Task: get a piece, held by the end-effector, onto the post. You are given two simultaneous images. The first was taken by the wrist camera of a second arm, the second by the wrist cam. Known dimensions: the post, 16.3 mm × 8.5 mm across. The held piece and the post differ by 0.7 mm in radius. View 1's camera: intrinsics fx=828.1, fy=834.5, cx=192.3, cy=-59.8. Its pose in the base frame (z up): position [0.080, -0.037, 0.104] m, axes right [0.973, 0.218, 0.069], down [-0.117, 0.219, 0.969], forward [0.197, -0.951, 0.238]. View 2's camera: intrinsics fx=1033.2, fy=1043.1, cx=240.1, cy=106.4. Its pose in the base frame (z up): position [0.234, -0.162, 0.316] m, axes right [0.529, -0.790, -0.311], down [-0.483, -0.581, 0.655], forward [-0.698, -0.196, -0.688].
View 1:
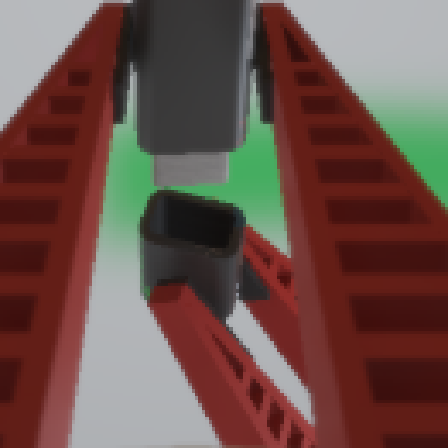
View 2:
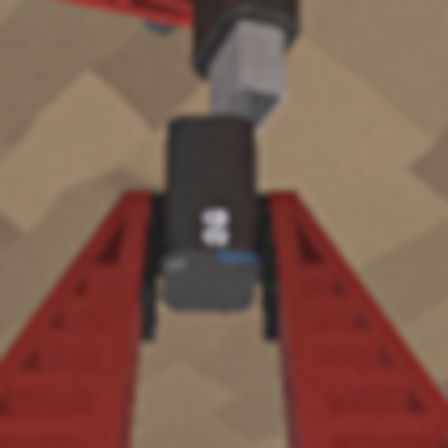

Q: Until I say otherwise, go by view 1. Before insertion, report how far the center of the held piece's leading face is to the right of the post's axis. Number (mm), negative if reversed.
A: 1
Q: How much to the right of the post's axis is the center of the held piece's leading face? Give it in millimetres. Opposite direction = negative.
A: 1
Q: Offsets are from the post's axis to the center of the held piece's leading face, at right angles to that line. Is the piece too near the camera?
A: Yes
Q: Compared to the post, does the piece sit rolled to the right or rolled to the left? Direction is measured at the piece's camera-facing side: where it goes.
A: left
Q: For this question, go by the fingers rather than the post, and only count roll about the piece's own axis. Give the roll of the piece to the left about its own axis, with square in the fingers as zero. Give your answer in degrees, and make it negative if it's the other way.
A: -1
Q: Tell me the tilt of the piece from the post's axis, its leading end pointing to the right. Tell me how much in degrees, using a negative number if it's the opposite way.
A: 0
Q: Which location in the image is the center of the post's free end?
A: (189, 169)
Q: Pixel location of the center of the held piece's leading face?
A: (192, 222)
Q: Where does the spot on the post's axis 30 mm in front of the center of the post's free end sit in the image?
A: (187, 252)
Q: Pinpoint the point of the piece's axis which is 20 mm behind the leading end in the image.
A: (190, 275)
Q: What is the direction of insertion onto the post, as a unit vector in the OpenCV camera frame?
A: [0.02, -0.81, -0.58]
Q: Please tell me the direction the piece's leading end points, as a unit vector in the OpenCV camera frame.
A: [0.02, -0.81, -0.58]
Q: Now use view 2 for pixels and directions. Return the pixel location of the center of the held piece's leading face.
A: (210, 150)
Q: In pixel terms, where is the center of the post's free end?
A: (246, 114)
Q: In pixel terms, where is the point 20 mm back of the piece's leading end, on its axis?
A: (209, 262)
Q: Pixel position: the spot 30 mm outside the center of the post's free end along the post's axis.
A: (249, 275)
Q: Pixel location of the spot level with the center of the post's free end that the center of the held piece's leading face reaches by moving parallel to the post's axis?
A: (210, 104)
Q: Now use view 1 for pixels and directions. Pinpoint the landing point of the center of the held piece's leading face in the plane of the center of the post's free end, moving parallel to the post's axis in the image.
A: (193, 195)
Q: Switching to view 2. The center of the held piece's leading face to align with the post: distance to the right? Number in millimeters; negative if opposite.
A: 6
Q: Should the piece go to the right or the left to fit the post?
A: It should go to the right.
